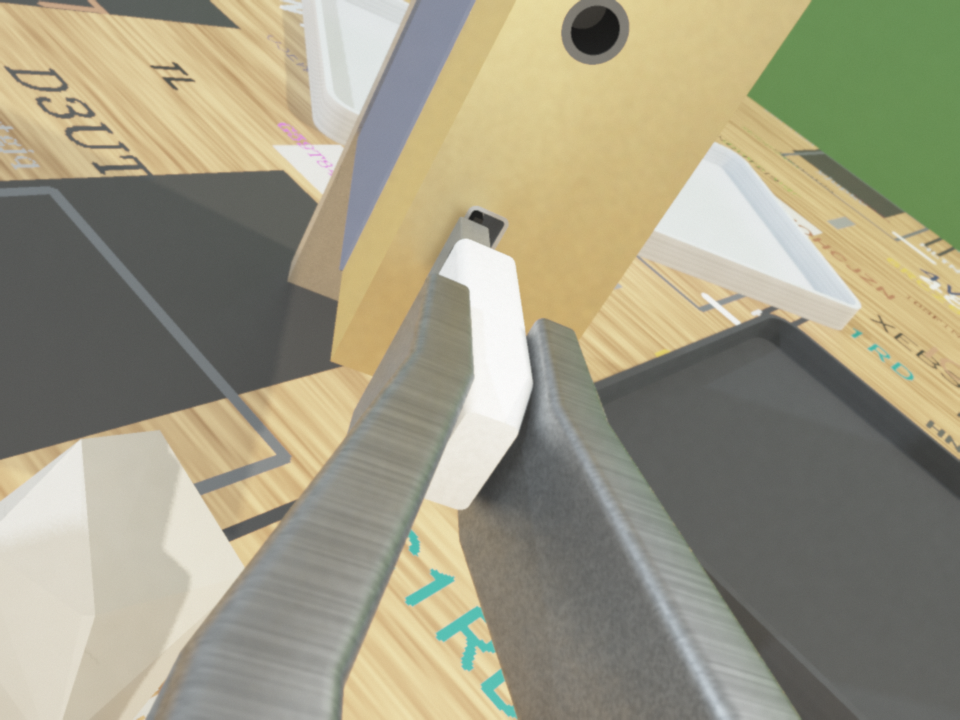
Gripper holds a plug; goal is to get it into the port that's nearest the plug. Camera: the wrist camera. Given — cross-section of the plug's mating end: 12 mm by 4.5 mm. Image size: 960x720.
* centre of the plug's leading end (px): (455, 255)
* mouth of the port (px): (469, 250)
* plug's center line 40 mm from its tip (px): (465, 437)
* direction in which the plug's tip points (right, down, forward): [-0.05, -0.59, 0.81]
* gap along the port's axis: 1.5 mm
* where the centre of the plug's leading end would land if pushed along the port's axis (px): (455, 250)
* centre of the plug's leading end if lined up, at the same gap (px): (470, 255)
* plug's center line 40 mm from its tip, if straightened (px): (465, 437)
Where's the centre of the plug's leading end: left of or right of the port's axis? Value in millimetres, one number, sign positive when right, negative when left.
-2.1
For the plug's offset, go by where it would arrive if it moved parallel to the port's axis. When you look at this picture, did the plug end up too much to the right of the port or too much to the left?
left
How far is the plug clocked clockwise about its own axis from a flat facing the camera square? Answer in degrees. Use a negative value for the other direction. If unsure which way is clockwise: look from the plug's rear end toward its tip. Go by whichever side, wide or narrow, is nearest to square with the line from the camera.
29
